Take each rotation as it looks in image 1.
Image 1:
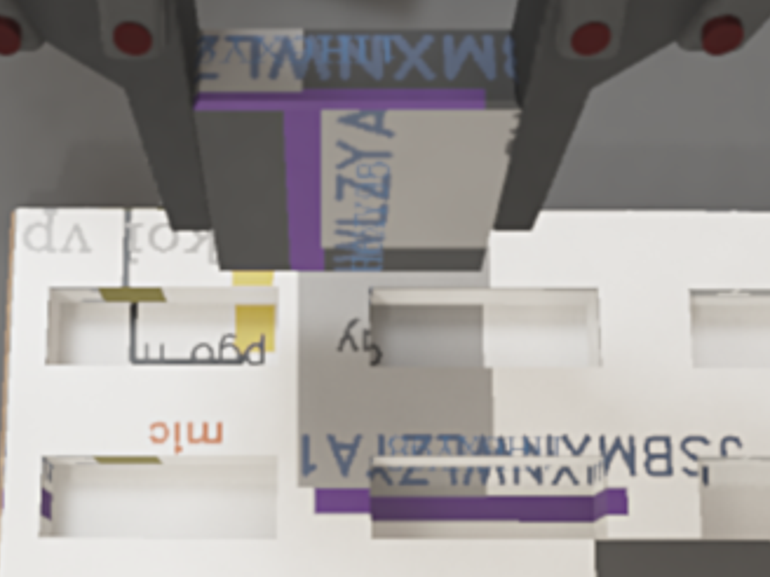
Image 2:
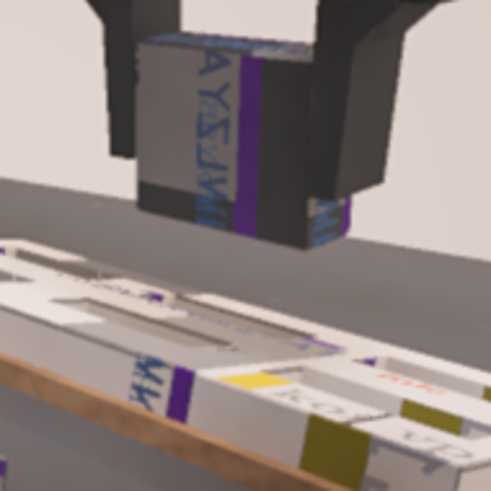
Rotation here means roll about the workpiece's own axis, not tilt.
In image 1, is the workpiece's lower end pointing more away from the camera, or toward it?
away
